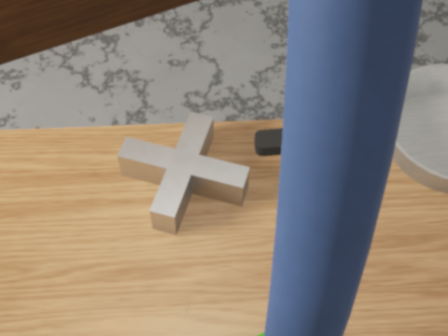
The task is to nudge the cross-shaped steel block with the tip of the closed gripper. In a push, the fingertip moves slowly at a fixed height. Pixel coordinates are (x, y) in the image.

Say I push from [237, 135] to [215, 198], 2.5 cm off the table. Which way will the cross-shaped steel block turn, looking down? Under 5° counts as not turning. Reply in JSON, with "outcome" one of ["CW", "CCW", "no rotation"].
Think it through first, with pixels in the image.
In the image, it goes mostly down.
The center of mass is at [183, 171]. Projected to the push's height, it's at [183, 166].
The push's line passes right of the center of mass.
Pushing down, right of the center of mass, turns it clockwise.
Answer: {"outcome": "CW"}
